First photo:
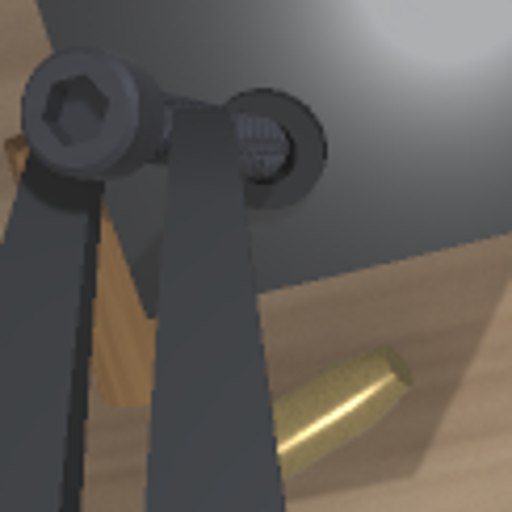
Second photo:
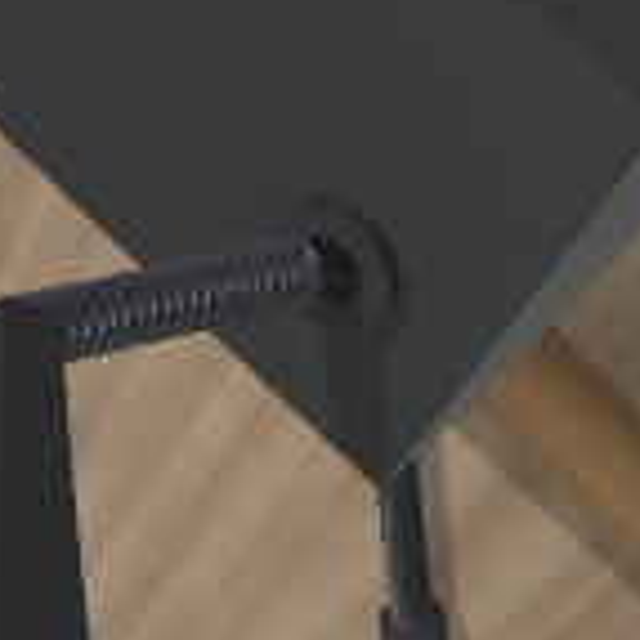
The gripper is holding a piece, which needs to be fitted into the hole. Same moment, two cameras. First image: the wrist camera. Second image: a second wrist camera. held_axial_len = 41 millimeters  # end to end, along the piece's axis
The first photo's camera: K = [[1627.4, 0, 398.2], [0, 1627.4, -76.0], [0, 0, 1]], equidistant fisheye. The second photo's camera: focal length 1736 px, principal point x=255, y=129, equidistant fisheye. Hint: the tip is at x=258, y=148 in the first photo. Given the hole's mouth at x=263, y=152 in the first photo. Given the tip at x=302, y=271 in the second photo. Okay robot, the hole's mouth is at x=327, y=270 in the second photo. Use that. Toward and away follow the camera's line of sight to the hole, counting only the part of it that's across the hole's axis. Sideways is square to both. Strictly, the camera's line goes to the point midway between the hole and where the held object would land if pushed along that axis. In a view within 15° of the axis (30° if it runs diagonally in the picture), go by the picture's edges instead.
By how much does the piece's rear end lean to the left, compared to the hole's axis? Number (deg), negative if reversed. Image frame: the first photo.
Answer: 8
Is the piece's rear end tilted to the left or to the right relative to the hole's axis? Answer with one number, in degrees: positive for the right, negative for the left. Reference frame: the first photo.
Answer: -8
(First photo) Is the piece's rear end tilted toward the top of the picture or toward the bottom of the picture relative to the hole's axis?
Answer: Up
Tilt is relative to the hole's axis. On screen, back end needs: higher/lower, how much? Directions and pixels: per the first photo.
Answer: Lower, 20°
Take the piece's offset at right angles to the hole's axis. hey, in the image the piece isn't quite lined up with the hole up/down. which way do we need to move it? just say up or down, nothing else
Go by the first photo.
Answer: down
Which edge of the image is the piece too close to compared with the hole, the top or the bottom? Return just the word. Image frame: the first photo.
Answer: top
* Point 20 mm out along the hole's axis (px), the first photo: x=218, y=222
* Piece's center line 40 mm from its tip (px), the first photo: x=79, y=111
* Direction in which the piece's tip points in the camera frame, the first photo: [0.23, 0.19, 0.95]
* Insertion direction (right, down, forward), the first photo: [0.11, -0.16, 0.98]
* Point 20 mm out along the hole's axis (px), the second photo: x=172, y=389
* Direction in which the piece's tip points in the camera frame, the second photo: [0.83, -0.14, 0.54]
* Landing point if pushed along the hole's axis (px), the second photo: x=319, y=258
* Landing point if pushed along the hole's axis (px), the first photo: x=263, y=140
